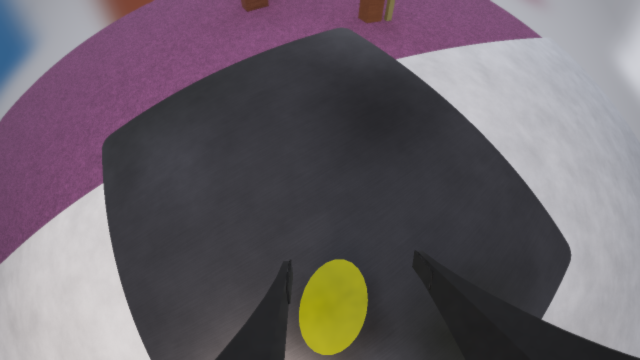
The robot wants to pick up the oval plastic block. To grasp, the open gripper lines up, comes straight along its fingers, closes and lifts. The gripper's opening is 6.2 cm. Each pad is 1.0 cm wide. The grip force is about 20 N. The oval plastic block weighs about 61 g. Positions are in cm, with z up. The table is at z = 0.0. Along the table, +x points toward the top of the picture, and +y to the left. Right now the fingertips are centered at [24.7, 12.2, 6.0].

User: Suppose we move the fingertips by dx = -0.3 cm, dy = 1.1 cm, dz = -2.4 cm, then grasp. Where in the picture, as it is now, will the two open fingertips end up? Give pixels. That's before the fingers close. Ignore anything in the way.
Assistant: [278, 277] and [382, 271]

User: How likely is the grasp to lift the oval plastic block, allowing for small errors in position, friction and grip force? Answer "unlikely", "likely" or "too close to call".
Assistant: likely
